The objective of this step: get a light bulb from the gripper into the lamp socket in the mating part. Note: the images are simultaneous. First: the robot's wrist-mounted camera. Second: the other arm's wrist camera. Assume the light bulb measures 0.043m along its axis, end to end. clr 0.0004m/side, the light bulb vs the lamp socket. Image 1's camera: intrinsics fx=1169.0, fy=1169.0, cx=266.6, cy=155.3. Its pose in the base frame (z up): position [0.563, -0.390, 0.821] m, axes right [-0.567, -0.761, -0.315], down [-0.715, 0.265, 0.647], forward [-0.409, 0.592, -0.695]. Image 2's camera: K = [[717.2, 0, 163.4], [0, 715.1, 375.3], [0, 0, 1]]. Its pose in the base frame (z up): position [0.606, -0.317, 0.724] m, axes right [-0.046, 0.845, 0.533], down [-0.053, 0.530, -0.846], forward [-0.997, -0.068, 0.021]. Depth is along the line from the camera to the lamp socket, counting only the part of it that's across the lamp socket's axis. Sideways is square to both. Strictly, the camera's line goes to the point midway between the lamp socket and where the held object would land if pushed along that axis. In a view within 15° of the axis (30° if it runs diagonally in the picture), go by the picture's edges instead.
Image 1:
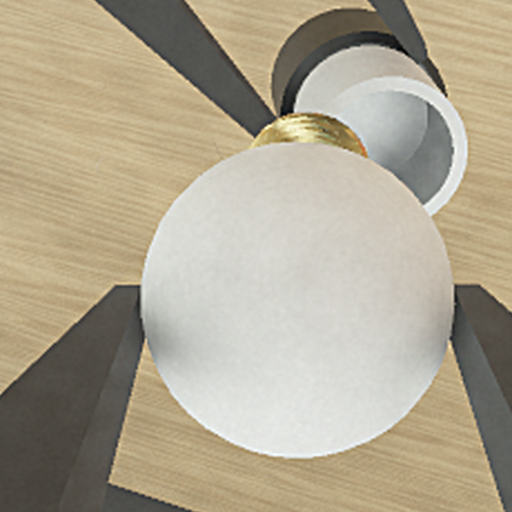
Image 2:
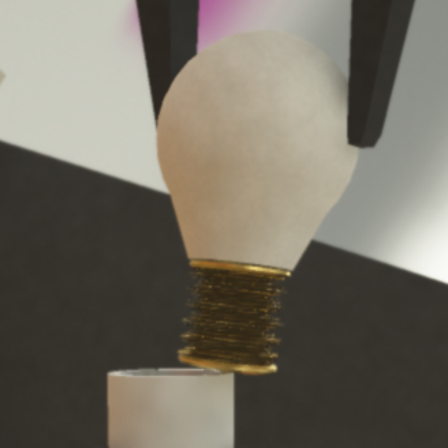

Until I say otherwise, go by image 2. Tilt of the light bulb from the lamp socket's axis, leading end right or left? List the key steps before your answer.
Leading end at (226,366)
30 mm back along its center line: (256,143)
If it were straight, that would be at (225,144)
The difference has a component of 30.5 px right
At about 7.54 px/mm, that's 30.5 / 7.54 = 4.0 mm
Its rear end leans asin(4.0 / 30) = 8° that way, so its leading end points left
So: left

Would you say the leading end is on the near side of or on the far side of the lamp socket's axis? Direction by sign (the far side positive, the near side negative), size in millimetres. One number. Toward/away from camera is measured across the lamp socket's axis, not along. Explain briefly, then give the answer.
Image 2: leading end at (226,366), lamp socket at (170,372)
Image 1: leading end at (307,169), lamp socket at (387,155)
Let g be the gap along the axis, d the offset away from image 2's camera, and s the offset to the right in image 2
s ≈ 7.9 mm
In image 2 it looks 0.7 mm out along the axis: 1.0 g + 0.06 d = 0.7
In image 1 it looks -2.9 mm out along the axis: 0.36 g + 0.93 d + 0.11 s = -2.9
Solving: g = 1.0 mm, d = -4.4 mm
So: -4.4

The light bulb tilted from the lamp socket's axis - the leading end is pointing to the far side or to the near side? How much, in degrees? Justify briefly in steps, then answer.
If it were straight, the light bulb would be seen about 87° from end-on
It's seen about 84° from end-on
Its rear end leans 87 - 84 = 3° to the near side, so its leading end points to the far side
So: 3 degrees to the far side
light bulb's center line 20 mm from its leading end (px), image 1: (301,246)
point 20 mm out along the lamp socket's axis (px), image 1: (424,222)
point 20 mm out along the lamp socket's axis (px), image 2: (168,232)
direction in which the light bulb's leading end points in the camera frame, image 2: [-0.12, 0.99, 0.12]
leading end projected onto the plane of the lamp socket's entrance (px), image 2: (226,374)
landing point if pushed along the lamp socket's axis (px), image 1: (306,166)

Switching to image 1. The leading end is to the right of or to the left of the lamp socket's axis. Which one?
left

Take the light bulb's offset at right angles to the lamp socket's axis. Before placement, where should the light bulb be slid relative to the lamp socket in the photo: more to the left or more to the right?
It should be slid more to the right.
